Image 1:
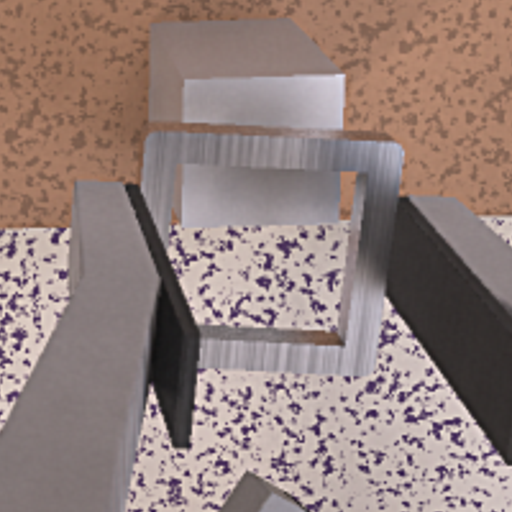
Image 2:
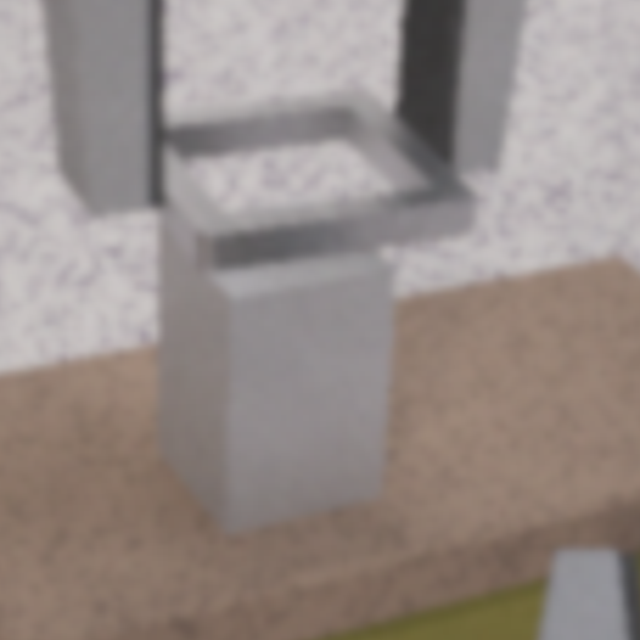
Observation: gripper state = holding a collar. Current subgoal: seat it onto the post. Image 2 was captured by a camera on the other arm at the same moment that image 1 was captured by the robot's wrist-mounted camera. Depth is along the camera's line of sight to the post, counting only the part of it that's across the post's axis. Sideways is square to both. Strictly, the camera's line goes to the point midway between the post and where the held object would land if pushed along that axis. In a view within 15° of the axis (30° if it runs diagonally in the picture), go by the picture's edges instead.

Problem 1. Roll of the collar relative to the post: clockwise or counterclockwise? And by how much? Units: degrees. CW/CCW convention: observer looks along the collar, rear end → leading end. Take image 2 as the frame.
4 deg clockwise
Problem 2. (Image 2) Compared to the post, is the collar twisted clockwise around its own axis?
Yes
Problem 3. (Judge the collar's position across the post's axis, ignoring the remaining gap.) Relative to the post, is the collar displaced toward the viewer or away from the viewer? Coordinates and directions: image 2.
Toward the viewer
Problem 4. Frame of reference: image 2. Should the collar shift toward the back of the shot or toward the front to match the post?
Toward the back
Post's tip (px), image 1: (262, 152)
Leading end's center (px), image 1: (254, 242)
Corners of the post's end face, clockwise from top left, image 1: (183, 79), (345, 74), (338, 224), (181, 228)
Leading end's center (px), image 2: (289, 194)
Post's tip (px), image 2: (276, 244)
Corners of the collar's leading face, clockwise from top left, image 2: (108, 155), (364, 124), (480, 236), (200, 277)
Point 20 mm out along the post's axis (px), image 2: (282, 60)
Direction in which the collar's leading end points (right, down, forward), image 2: [-0.06, 0.85, 0.52]
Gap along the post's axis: 9 mm
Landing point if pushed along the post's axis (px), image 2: (286, 279)
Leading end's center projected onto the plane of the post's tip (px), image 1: (238, 214)
